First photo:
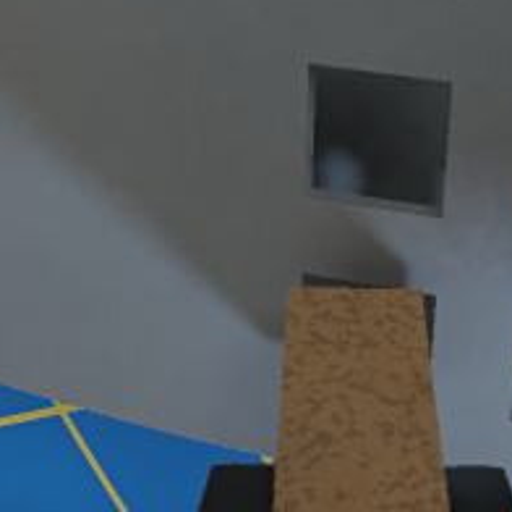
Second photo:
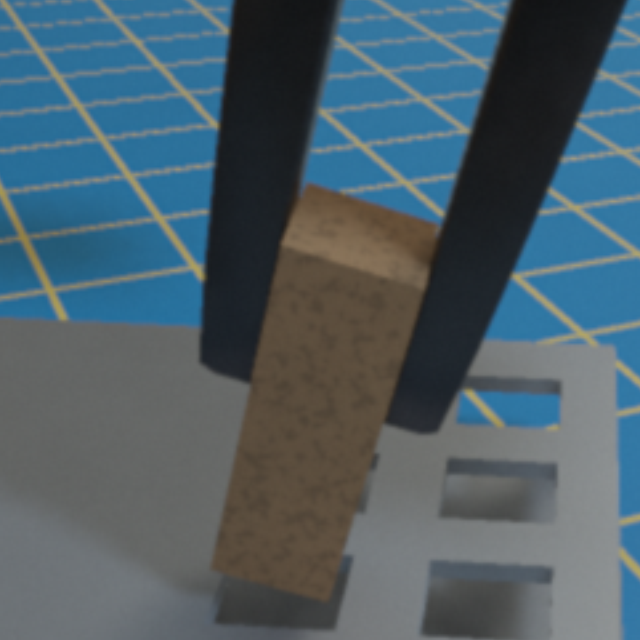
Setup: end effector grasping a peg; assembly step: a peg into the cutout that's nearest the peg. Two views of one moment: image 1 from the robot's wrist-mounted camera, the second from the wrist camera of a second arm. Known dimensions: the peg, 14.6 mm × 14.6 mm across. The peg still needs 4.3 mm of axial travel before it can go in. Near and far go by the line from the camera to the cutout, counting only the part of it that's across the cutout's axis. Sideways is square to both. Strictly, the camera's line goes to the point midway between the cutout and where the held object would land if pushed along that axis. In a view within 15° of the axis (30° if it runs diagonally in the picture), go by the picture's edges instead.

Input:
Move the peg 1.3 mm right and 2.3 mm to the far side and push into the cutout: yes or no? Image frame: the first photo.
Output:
No. Swing the peg's rear end 17° left, pivoting on its tip. Then make that move, and push it straight in.
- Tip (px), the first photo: (353, 341)
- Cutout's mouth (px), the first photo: (365, 342)
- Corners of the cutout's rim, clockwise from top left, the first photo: (302, 272), (436, 295), (427, 408), (299, 384)
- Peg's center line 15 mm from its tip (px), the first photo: (355, 426)
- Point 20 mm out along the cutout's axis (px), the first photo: (314, 437)
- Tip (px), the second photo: (280, 547)
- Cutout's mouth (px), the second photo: (281, 588)
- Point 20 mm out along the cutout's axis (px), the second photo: (269, 447)
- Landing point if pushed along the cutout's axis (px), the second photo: (282, 575)
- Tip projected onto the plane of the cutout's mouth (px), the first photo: (363, 323)
